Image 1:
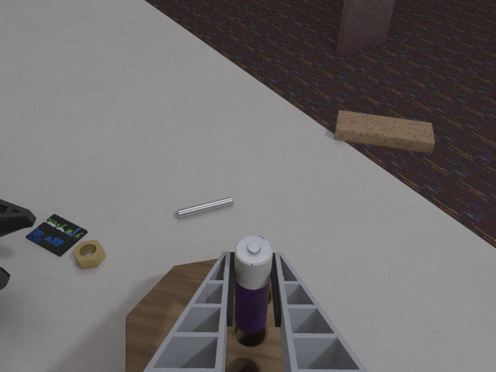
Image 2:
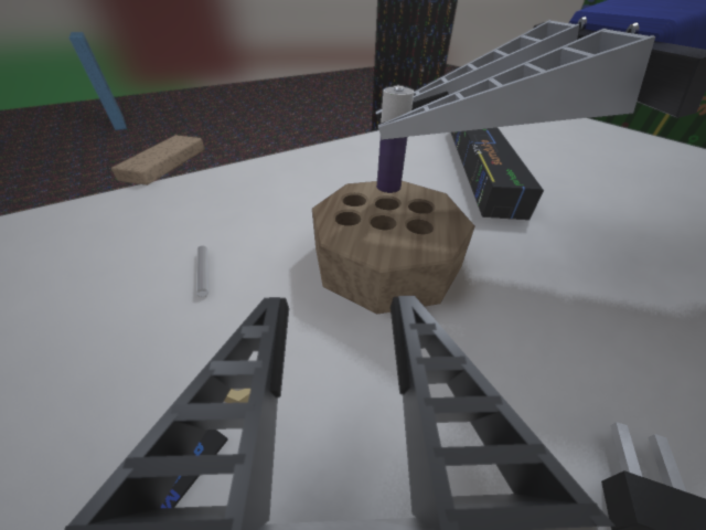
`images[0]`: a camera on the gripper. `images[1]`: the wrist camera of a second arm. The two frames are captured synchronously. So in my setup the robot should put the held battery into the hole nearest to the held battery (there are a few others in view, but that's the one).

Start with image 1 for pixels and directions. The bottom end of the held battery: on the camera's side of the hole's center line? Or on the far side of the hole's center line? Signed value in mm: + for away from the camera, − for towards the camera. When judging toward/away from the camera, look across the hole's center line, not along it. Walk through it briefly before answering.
Image 1: tip at (250, 319), hole at (250, 330)
Image 2: tip at (388, 187), hole at (387, 202)
Let g be the gap along the axis, d the offset away from image 1's camera, and s the offset to the right in image 1
s ≈ 0.0 mm
In image 1 it looks 4.8 mm out along the axis: 0.48 g + 0.88 d = 4.8
In image 2 it looks 8.6 mm out along the axis: 0.86 g - 0.04 d + 0.5 s = 8.6
Solving: g = 10.0 mm, d = 0.0 mm
Answer: 0.0
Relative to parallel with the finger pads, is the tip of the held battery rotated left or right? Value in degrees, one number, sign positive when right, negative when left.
0
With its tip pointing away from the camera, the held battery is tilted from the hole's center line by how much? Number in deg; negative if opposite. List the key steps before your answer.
Tip at (250, 319)
50 mm back along its center line: (253, 249)
If it were straight, that would be at (253, 248)
The difference has a component of 0.9 px towards the camera
At about 2.11 px/mm, that's 0.9 / 2.11 = 0.4 mm
Its tail end leans asin(0.4 / 50) = 0° that way
Answer: 0
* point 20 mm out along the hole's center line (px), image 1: (251, 307)
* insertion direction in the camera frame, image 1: [-0.01, 0.75, 0.66]
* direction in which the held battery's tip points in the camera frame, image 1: [-0.02, 0.74, 0.67]
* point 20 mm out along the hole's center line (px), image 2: (390, 171)
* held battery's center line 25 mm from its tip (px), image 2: (393, 143)
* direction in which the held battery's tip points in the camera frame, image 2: [-0.02, 0.74, 0.67]
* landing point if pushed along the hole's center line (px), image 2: (387, 202)
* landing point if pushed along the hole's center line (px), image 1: (250, 330)
